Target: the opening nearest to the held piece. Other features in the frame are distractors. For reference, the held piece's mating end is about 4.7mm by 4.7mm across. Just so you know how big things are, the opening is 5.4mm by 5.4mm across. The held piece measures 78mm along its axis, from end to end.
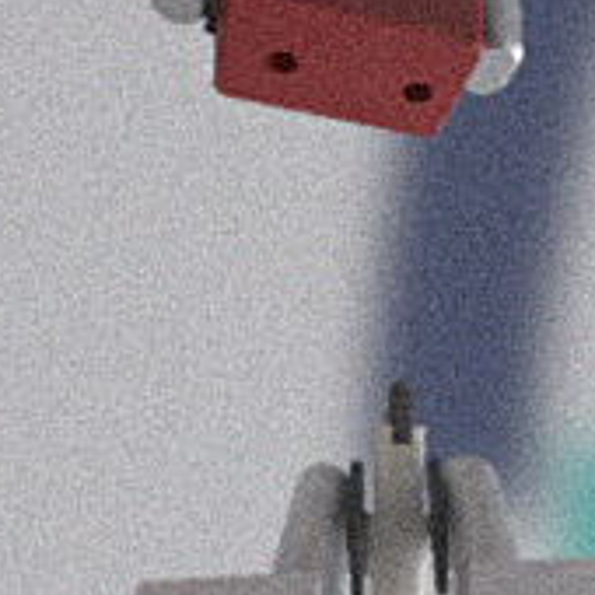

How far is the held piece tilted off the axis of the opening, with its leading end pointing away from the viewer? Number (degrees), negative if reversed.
-5

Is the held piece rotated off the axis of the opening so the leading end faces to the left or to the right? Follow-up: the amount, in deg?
2° right

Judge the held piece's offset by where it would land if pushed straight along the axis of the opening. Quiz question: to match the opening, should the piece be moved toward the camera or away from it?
Away from it
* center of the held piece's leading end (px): (400, 382)
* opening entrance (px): (417, 93)
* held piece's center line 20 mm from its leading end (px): (398, 507)

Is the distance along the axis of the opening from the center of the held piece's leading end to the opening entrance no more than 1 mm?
no
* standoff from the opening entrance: 0.053 m
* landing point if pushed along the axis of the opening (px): (396, 87)
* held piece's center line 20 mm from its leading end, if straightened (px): (402, 505)
